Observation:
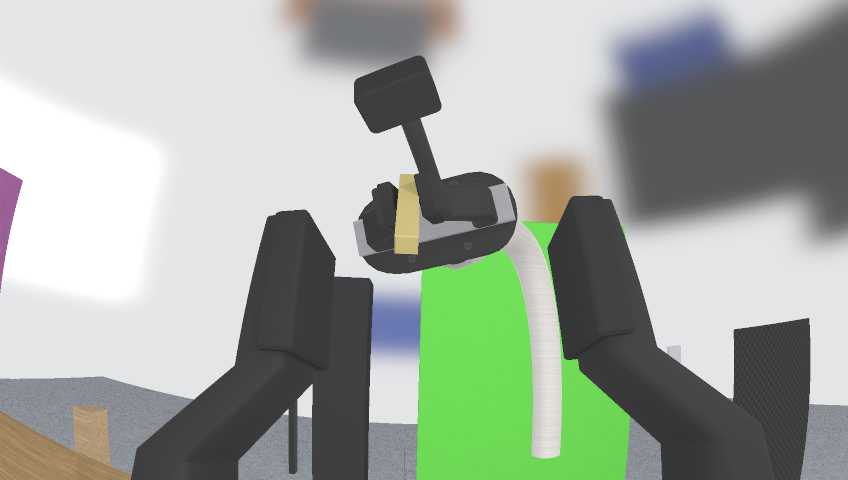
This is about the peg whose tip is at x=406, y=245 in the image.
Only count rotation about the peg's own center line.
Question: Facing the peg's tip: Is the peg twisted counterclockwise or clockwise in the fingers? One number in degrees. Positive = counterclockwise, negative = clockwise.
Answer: -20
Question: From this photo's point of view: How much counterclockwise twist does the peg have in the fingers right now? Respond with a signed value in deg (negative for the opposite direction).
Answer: -20
